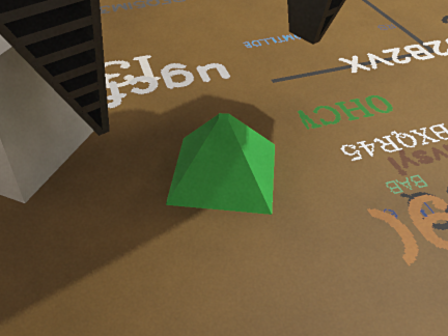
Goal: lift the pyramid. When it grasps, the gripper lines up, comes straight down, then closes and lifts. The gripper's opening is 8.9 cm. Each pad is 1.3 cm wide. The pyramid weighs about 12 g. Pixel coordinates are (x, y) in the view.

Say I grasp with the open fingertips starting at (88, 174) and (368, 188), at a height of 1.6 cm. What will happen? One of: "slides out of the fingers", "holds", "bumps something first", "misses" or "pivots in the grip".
misses
